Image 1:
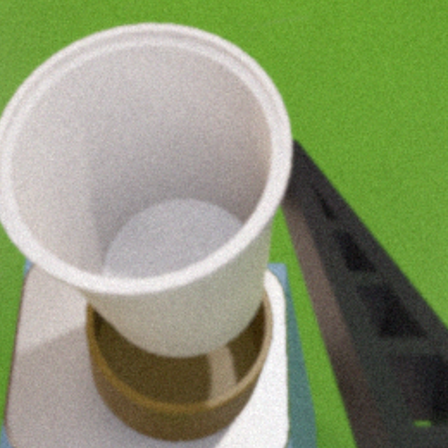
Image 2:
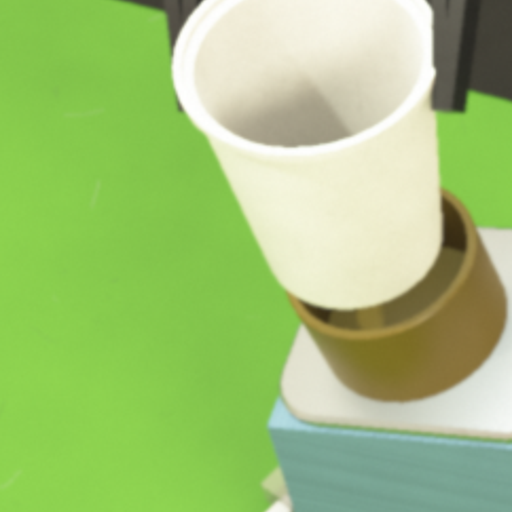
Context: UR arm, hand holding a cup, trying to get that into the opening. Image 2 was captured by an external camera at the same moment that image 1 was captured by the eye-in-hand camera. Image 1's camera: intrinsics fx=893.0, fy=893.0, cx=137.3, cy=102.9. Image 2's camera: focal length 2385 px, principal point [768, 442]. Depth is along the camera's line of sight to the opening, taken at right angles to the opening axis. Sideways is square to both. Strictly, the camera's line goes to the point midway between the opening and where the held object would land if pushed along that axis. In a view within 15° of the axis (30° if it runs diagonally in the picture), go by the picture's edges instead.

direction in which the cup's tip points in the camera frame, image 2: [0.01, 0.55, 0.84]
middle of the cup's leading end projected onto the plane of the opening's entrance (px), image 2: [374, 274]
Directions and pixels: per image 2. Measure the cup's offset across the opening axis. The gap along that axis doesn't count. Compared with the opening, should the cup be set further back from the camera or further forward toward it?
Further back
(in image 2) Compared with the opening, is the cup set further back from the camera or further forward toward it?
Further forward
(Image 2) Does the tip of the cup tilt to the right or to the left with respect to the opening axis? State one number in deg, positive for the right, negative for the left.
-9
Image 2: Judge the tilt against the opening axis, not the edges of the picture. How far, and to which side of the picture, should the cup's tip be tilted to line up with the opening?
9° to the right
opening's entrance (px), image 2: [379, 256]
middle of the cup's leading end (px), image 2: [354, 238]
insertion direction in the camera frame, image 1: [0.00, 0.56, 0.83]
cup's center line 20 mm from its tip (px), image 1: [166, 230]
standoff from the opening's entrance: 11.2 mm
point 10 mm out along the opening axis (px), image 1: [181, 297]
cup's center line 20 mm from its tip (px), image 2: [336, 168]
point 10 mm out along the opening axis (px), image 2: [362, 223]
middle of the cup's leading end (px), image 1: [181, 273]
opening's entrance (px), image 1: [179, 316]
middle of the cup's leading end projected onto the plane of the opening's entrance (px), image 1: [178, 295]
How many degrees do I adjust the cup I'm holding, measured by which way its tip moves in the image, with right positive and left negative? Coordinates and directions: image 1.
-9°
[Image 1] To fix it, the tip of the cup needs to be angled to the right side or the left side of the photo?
It needs to be angled to the left side.
